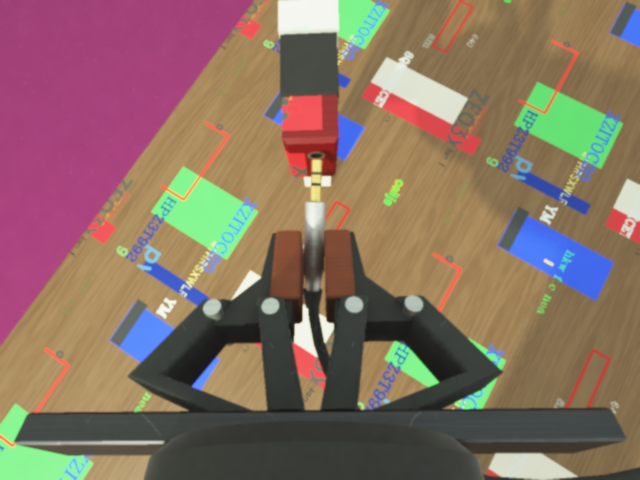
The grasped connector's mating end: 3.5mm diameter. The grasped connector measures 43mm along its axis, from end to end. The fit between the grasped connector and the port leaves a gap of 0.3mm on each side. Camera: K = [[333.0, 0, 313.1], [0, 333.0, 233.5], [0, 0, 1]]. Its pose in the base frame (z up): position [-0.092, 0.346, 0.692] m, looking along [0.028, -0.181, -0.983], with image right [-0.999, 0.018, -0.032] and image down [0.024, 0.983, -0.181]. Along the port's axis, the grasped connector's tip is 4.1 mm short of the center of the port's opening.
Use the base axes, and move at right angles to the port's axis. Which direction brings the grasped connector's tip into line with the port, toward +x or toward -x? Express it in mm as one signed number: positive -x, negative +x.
0
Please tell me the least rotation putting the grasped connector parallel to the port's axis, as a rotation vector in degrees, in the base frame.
[16, 0, 3]
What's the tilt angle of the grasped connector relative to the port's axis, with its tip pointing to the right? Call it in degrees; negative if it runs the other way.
+3
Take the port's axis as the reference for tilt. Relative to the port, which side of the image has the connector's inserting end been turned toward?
Right
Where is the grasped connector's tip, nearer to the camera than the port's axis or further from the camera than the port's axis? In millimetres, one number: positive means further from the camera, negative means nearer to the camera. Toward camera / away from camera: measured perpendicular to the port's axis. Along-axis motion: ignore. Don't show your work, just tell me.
-7
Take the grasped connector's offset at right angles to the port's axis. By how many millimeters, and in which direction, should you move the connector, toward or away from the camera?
7 mm away from the camera
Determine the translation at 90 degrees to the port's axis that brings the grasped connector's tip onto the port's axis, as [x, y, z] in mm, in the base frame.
[0.3, 0.0, -6.8]
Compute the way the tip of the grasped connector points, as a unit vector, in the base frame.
[-0.06, -0.96, 0.28]
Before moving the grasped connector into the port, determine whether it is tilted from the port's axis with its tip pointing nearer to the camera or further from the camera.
nearer
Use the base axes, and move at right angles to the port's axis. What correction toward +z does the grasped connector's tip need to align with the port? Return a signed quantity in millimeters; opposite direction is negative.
-7
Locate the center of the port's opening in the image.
x=316, y=155
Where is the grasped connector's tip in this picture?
x=317, y=158
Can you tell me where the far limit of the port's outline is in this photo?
x=316, y=158
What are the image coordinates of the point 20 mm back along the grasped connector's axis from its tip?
x=315, y=220
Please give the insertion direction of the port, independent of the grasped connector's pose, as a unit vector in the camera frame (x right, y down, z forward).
[-0.02, -0.98, 0.18]
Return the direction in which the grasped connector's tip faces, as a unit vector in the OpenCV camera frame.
[0.03, -0.99, -0.10]
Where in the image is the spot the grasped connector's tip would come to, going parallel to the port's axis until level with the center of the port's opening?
x=316, y=146
